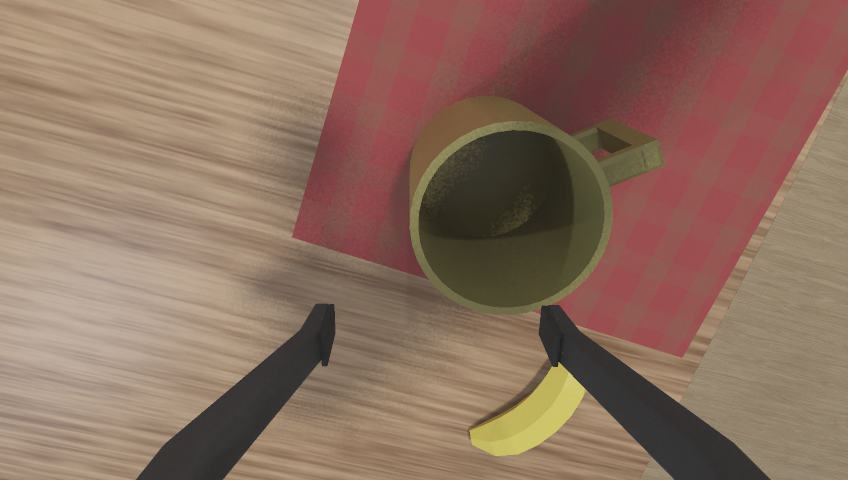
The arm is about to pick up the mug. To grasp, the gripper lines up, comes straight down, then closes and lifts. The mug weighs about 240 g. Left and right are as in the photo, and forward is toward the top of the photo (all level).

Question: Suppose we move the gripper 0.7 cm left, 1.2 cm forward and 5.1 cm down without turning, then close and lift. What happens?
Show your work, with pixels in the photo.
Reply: Open fingertips: (331, 230) and (496, 232)
Their height above the table: 9.8 cm
Way in: clear.
Between the pads: nothing. They close 0.4 cm short of it.
Answer: The fingers miss it, and close on air.

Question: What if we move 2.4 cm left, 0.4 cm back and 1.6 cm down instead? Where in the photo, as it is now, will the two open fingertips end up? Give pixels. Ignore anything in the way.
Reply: (272, 306) and (460, 307)

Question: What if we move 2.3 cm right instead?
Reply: (407, 317) and (610, 318)
